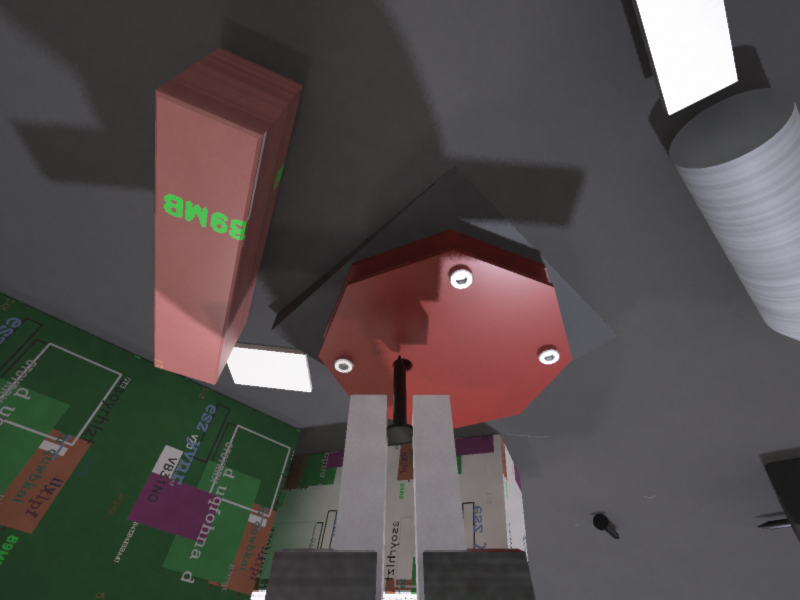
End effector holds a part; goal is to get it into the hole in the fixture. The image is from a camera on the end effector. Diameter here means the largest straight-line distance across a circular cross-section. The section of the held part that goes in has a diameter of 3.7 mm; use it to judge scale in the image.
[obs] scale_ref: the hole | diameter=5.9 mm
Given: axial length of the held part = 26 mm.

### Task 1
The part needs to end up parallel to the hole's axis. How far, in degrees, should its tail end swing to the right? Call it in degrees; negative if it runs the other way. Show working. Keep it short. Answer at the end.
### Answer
Leading end at [399, 355]
20 mm back along its center line: [399, 413]
If it were straight, that would be at [397, 410]
The difference has a component of 2.4 px to the right
At about 3.73 px/mm, that's 2.4 / 3.73 = 0.6 mm
Its tail end leans asin(0.6 / 20) = 2° that way, so its leading end points to the left
So: -2

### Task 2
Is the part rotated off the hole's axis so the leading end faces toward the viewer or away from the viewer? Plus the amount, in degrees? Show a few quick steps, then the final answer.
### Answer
If it were straight, the part would be seen about 46° from end-on
It's seen about 50° from end-on
Its tail end leans 50 - 46 = 4° away from the viewer, so its leading end points toward the viewer
So: toward, 4°

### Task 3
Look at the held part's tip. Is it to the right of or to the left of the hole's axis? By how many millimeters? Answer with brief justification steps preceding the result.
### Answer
Leading end at [399, 355], hole at [402, 365]
Gap along the axis ≈ 1.2 mm
Pushed straight in, it lands at [399, 352]
Its miss has a component of 3.1 px to the left
Scale that way ≈ 3.24 px/mm
Offset = 3.1 / 3.24 = 1.0 mm
So: left, 1.0 mm

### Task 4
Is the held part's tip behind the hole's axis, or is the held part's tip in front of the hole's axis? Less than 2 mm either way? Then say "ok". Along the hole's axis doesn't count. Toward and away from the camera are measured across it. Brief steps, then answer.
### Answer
Leading end at [399, 355], hole at [402, 365]
Gap along the axis ≈ 1.2 mm
Pushed straight in, it lands at [399, 352]
Its miss has a component of 12.6 px toward the viewer
Scale that way ≈ 2.23 px/mm
Offset = 12.6 / 2.23 = 5.7 mm
So: in front
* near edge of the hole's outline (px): [402, 359]
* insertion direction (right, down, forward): [0.03, -0.63, 0.78]
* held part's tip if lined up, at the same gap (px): [402, 368]
